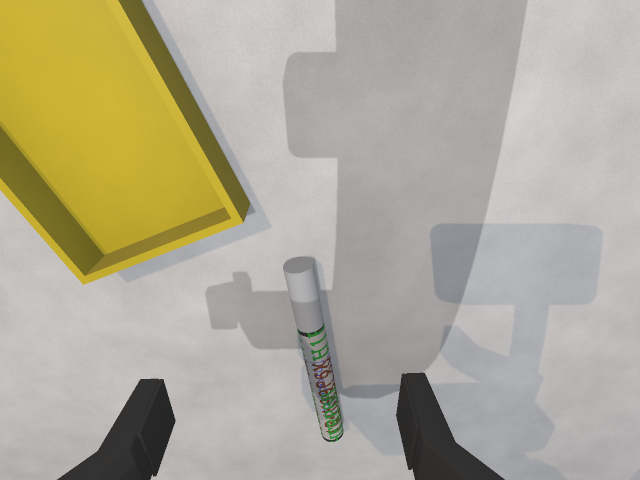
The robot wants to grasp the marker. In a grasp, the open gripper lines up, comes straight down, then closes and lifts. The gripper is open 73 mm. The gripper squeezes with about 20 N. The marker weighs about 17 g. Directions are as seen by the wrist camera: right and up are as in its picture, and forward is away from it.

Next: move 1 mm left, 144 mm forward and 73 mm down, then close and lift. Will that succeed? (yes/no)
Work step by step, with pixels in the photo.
Open fingertips: (250, 417) and (354, 414)
Their height above the table: 3 mm
Way in: clear.
The fingers overlap it by 14 mm from their tips.
Width at the pads: 16 mm
Once gripped, the pads press on it head-on.
Weight: about 17 g
Center of mass: (317, 359), 61 mm horizontally from the middle of where it's gripped
The pads can hold that.
Answer: yes

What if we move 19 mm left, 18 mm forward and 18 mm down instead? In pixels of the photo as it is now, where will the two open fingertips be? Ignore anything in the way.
(138, 427) and (337, 422)

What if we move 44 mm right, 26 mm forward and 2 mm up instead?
(311, 366) and (498, 362)
